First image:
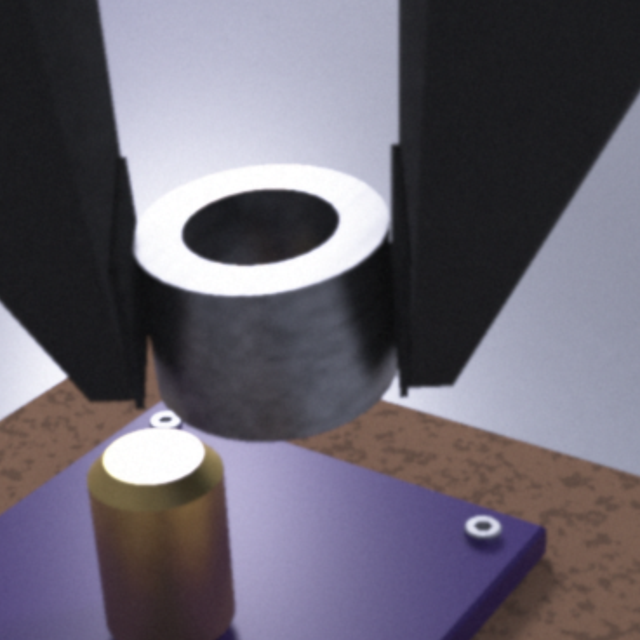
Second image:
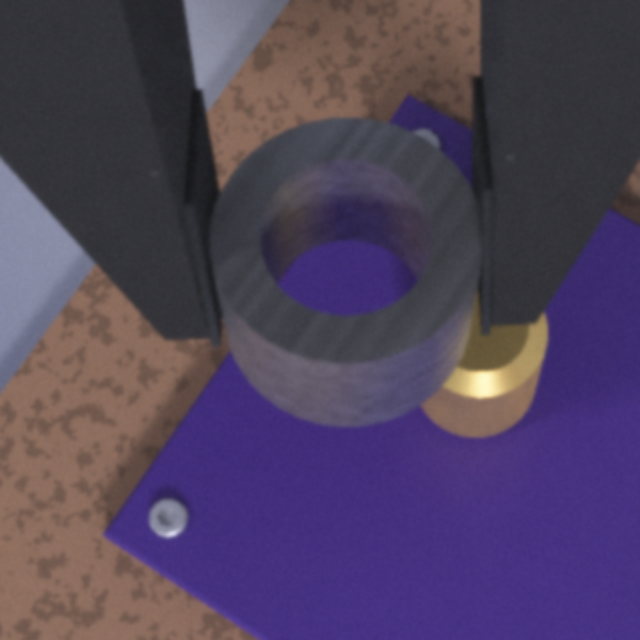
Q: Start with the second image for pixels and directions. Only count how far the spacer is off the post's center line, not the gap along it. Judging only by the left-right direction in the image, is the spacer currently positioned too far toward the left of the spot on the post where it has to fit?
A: Yes
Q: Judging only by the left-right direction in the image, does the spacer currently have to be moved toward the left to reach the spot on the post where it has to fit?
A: No
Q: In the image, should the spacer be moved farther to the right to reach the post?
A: Yes
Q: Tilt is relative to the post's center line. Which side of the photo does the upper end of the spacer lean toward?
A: The right.
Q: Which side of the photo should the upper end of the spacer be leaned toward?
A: The left.
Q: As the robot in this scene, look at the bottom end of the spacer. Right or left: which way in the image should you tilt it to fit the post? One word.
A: right
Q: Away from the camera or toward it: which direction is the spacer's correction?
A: Away from the camera.
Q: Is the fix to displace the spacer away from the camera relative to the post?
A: Yes
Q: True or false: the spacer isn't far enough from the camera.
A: True
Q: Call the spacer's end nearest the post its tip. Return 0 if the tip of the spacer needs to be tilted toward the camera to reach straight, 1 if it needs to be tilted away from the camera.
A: 1
